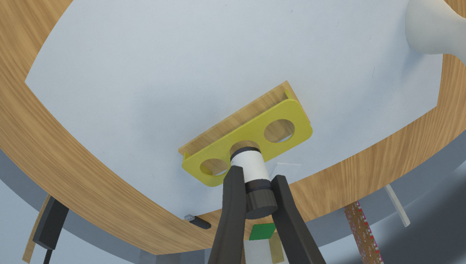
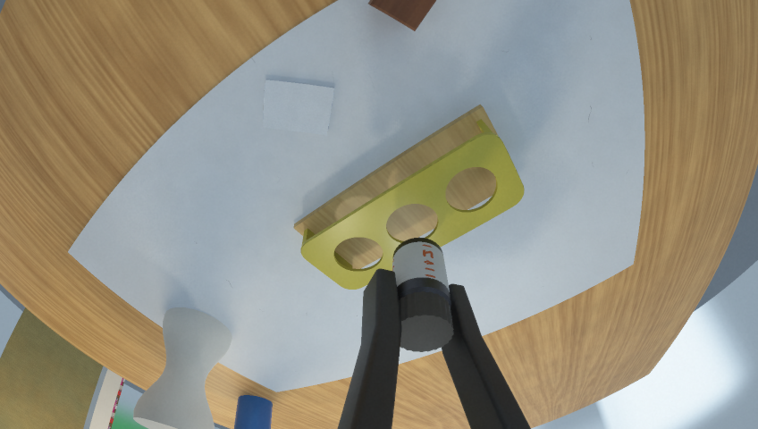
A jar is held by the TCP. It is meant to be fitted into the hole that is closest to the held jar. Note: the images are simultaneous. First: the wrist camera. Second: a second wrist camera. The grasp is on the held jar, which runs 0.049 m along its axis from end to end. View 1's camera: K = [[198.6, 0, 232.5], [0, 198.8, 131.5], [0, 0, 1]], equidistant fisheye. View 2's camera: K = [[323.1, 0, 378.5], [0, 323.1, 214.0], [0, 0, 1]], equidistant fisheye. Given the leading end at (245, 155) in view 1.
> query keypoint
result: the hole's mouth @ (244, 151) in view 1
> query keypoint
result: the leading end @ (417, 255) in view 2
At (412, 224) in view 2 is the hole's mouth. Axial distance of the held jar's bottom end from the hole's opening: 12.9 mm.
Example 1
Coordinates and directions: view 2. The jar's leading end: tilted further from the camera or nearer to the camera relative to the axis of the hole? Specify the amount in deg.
further, 9°
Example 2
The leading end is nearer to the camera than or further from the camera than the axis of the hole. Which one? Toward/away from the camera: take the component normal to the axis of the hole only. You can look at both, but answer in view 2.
further
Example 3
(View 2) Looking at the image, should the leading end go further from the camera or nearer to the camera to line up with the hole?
nearer
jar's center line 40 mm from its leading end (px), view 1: (257, 201)
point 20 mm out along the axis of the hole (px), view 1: (247, 169)
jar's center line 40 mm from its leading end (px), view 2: (421, 317)
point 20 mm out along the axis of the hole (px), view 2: (418, 253)
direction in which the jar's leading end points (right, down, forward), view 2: [0.05, -0.52, 0.86]
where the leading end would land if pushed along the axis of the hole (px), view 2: (414, 237)
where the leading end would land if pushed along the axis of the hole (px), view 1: (243, 144)
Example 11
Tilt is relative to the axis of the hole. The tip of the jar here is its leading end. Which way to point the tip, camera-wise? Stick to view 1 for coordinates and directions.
Away from the camera.
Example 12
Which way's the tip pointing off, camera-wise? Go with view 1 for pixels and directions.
Toward the camera.
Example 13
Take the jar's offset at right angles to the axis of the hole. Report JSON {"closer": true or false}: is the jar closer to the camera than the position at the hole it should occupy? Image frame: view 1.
{"closer": true}
